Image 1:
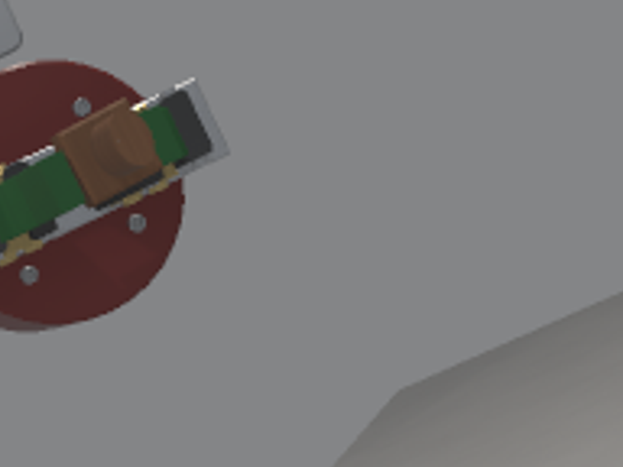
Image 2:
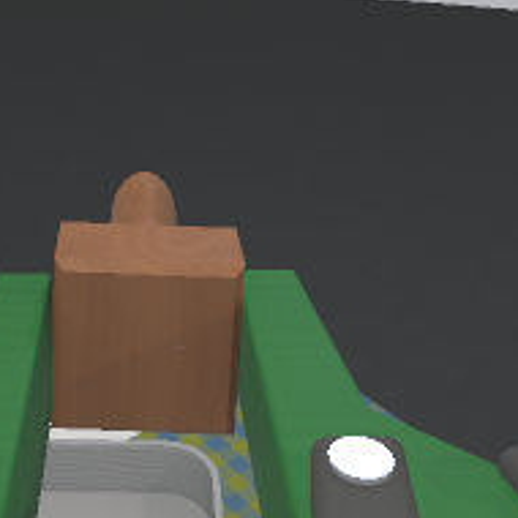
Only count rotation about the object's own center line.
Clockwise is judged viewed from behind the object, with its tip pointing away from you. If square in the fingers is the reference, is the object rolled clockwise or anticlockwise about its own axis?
Clockwise

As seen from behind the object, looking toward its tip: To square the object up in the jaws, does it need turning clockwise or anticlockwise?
Anticlockwise
